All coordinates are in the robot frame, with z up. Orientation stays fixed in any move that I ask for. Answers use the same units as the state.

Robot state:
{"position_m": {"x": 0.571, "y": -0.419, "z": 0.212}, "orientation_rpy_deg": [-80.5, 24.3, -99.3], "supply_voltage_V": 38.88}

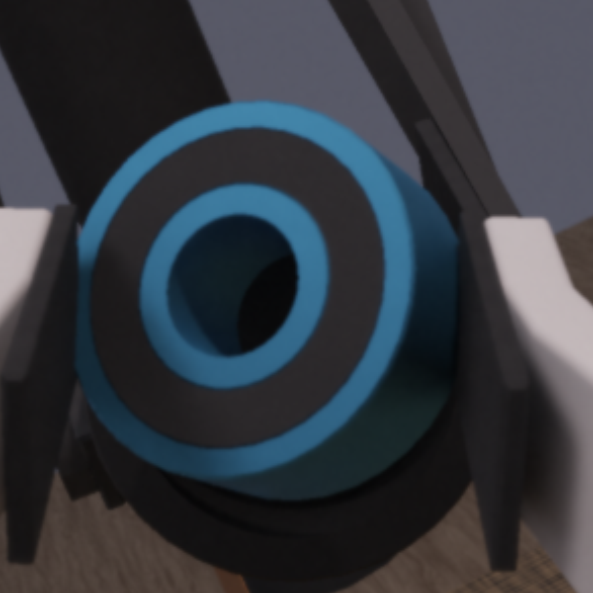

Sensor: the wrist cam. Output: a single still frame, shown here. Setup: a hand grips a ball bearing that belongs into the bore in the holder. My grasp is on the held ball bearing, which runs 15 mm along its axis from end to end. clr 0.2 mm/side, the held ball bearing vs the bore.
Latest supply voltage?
38.88 V
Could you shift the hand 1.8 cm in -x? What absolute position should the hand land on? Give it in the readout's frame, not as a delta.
{"x": 0.553, "y": -0.419, "z": 0.212}
